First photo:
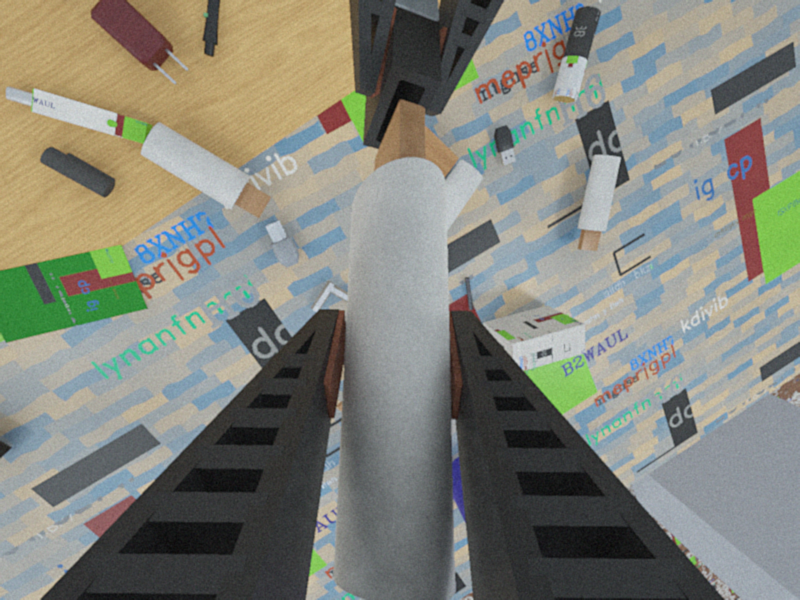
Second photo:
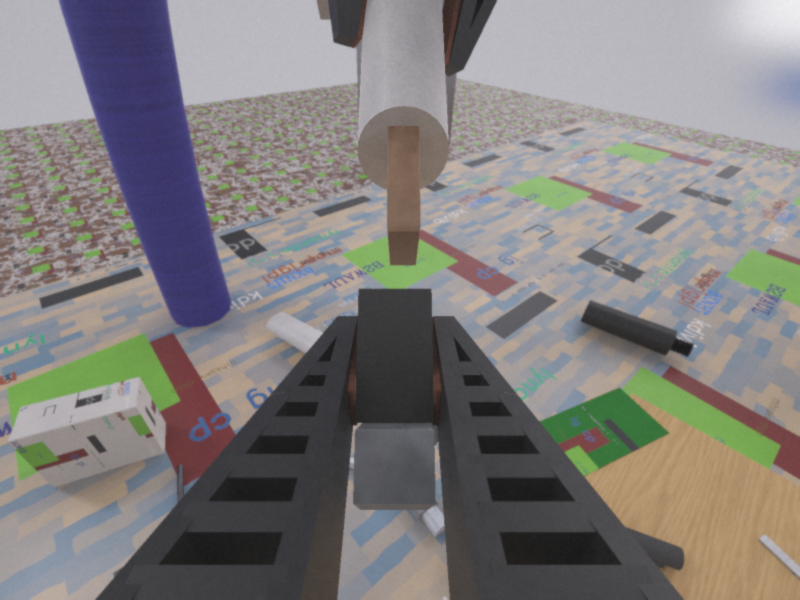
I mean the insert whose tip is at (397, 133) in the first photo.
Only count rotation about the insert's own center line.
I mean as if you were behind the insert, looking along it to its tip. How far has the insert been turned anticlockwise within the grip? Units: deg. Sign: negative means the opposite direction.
-19.7

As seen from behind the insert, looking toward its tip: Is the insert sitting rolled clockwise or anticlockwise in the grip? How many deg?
Clockwise, 19.7 deg
